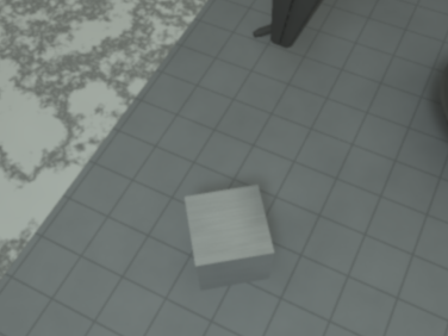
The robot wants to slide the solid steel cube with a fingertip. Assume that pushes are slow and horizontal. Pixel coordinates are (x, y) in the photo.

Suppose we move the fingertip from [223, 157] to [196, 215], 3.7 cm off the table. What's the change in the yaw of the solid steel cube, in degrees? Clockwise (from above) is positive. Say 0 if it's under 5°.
-18
